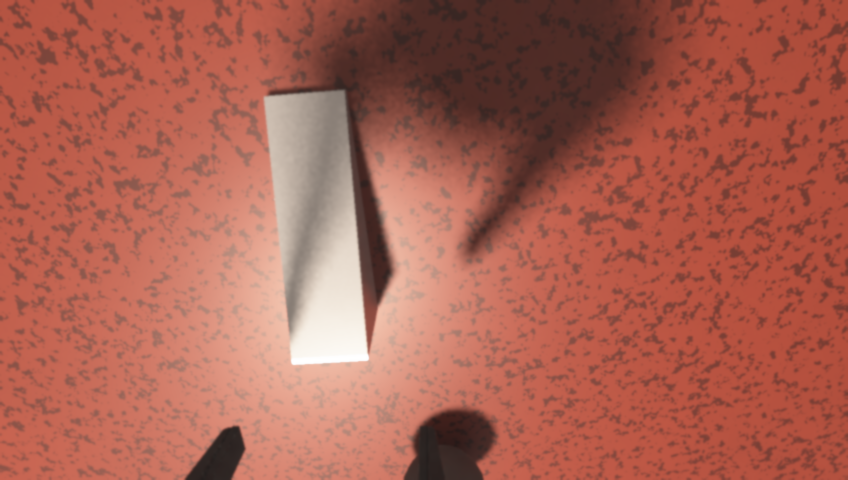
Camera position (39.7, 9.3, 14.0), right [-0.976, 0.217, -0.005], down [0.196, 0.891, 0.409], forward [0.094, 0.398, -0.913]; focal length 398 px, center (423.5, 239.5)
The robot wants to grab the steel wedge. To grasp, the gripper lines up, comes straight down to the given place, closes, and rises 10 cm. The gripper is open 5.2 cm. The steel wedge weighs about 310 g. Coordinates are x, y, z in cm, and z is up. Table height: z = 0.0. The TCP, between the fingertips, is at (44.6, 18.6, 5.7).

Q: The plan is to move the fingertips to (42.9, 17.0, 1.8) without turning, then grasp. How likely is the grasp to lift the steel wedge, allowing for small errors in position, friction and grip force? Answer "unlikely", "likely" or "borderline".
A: unlikely
